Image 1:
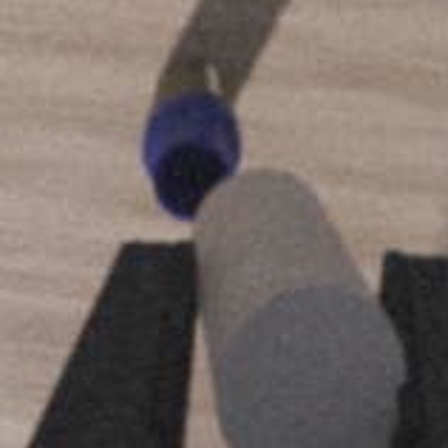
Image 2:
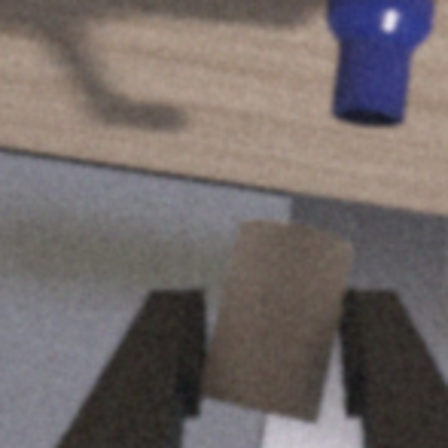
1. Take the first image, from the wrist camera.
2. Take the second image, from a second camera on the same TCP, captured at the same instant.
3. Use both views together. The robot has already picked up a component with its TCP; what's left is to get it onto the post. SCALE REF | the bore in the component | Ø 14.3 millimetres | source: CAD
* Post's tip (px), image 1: (192, 180)
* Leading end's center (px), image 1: (260, 239)
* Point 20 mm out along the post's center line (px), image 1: (192, 234)
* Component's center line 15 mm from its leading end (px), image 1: (284, 308)
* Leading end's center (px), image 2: (296, 236)
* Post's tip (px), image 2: (367, 118)
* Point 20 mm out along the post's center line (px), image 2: (353, 238)
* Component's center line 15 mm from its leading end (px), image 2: (275, 330)
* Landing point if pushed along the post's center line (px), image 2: (313, 110)
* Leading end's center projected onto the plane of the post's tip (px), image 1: (247, 182)
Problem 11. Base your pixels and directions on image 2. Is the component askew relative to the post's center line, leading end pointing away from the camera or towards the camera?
Away
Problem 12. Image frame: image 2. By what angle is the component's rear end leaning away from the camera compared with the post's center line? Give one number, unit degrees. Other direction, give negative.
-5
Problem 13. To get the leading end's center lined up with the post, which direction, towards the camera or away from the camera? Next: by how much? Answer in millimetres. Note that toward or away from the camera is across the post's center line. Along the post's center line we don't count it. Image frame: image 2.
0.6 mm away
